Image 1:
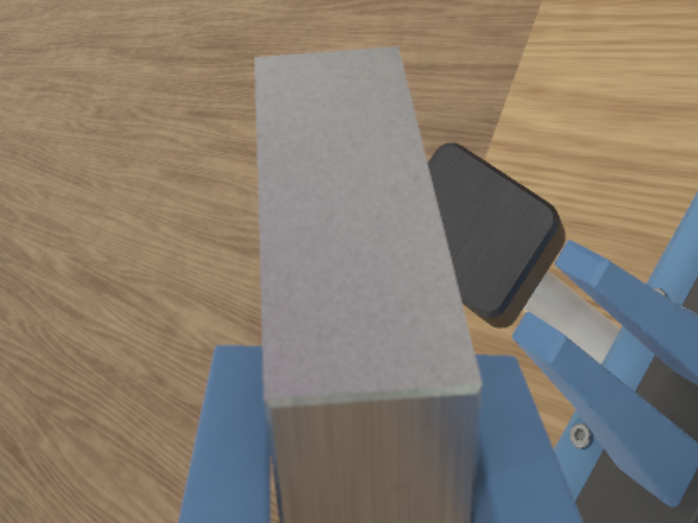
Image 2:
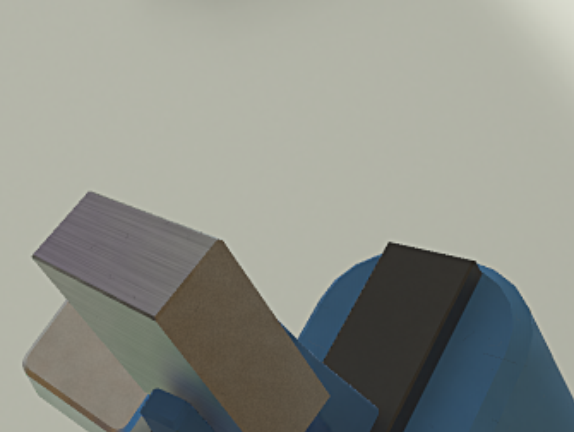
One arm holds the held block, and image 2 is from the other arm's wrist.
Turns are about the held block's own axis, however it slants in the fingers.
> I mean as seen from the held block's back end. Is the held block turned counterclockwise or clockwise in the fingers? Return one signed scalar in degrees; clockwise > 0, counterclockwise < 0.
-6
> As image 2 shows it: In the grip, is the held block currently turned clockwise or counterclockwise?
clockwise
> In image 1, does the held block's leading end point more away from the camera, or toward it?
away
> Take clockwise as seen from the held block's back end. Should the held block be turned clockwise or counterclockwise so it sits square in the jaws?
clockwise
